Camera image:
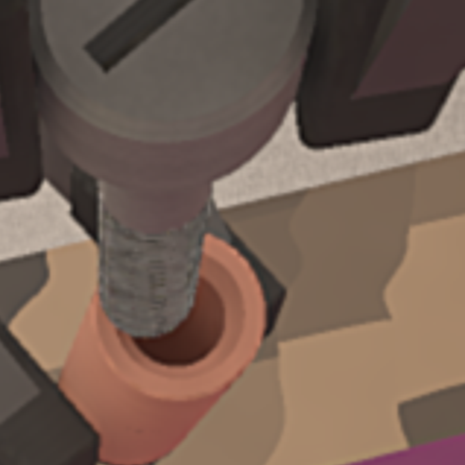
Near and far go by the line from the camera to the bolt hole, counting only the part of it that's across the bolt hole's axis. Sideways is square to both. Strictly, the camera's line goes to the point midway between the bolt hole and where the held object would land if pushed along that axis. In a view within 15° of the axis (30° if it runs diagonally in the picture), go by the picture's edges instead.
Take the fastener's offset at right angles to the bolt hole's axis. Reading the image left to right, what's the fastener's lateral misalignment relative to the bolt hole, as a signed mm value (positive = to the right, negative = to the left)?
-4 mm
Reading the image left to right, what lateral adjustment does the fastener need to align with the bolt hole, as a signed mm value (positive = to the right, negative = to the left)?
+4 mm
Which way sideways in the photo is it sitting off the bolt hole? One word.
left
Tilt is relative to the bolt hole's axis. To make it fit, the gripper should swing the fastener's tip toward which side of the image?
Left
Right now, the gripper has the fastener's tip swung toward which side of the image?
Right
